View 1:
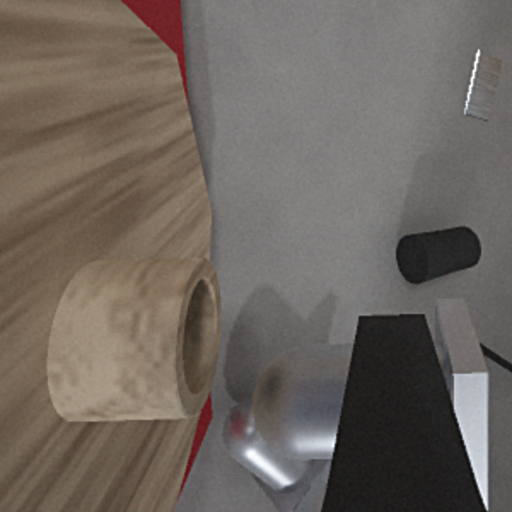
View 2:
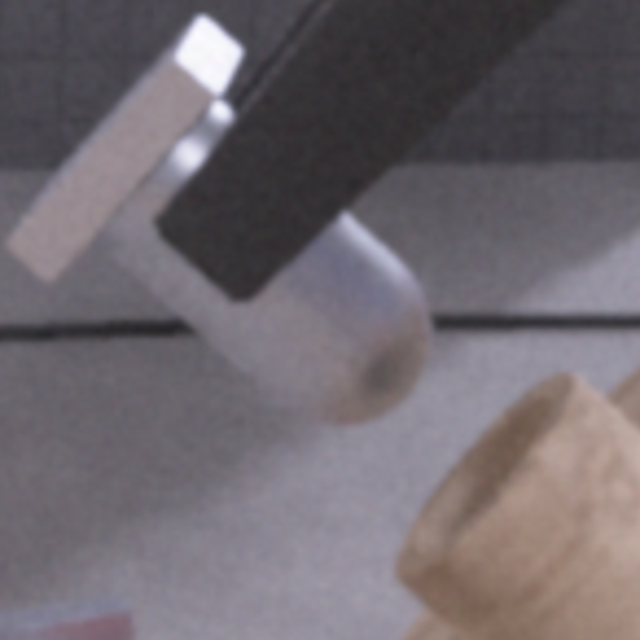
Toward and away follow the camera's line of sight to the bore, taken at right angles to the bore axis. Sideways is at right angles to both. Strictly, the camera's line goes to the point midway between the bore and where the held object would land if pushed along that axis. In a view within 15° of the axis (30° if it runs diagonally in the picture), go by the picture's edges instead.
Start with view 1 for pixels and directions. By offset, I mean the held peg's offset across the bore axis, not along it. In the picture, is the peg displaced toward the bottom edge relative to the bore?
Yes
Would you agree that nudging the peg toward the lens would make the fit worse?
No
